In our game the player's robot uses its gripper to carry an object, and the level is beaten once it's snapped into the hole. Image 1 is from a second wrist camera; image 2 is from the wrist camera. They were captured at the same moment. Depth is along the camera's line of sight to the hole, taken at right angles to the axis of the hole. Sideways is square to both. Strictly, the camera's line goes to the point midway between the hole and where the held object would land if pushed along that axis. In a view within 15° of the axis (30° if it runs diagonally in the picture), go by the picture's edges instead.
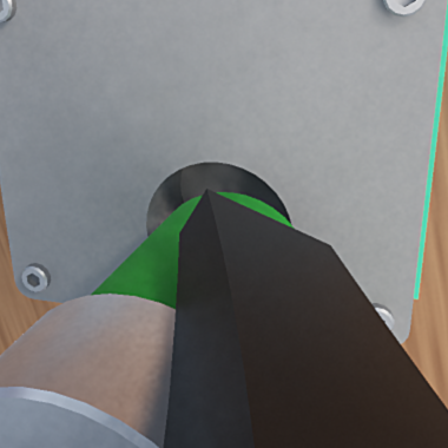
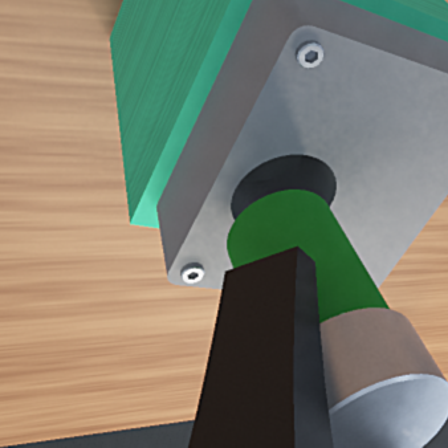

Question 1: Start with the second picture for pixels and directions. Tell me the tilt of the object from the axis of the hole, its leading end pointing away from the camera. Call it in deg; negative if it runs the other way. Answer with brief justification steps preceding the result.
If it were straight, the object would be seen about 48° from end-on
It's seen about 47° from end-on
Its tail end leans 48 - 47 = 1° toward the camera, so its leading end points away from the camera
So: +1
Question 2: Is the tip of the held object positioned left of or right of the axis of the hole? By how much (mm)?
Left, 3.9 mm
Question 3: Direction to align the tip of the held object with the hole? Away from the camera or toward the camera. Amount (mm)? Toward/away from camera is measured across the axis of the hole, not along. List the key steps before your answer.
The second picture: leading end at (280, 233), hole at (284, 197)
The first picture: leading end at (230, 267), hole at (217, 233)
Let g be the gap along the axis, d the offset away from the second picture's camera, and s the offset to the right in the second picture
s ≈ -3.9 mm
In the second picture it looks 7.0 mm out along the axis: 0.71 g + 0.7 d + 0.01 s = 7.0
In the first picture it looks 3.8 mm out along the axis: 0.48 g - 0.81 d - 0.34 s = 3.8
Solving: g = 8.2 mm, d = 1.8 mm
So: Toward, 1.8 mm
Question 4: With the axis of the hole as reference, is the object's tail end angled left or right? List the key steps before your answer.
Leading end at (280, 233)
30 mm back along its center line: (331, 340)
If it were straight, that would be at (322, 345)
The difference has a component of 10.4 px right
At about 5.31 px/mm, that's 10.4 / 5.31 = 2.0 mm
Its tail end leans asin(2.0 / 30) = 4° that way, so its leading end points left
So: Right
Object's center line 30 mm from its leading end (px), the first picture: (159, 391)
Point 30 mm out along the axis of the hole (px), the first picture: (162, 338)
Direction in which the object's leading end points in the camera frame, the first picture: [0.32, -0.27, 0.91]
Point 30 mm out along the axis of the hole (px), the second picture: (325, 298)
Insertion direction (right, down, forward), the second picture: [-0.28, -0.58, 0.77]
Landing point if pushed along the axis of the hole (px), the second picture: (271, 209)
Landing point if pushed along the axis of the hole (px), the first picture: (239, 244)
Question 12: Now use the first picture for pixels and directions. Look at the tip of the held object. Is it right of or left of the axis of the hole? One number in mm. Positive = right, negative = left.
+4.3
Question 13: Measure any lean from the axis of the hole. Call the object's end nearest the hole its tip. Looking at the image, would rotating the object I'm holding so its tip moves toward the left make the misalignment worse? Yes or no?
No
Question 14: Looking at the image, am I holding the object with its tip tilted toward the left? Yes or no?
No
